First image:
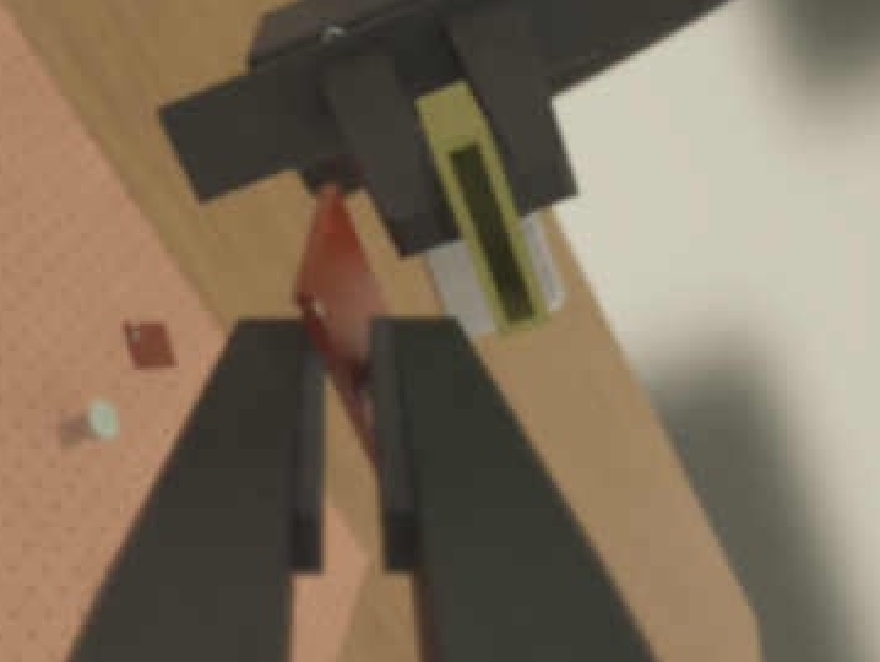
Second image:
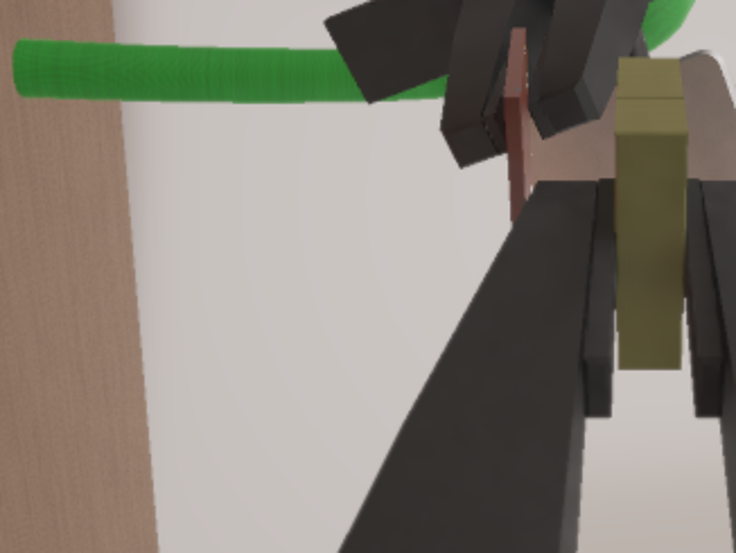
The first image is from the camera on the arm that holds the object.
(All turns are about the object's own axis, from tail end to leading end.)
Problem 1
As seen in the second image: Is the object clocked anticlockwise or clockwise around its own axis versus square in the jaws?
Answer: Clockwise
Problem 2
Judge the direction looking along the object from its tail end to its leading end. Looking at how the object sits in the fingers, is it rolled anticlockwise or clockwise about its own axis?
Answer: Anticlockwise
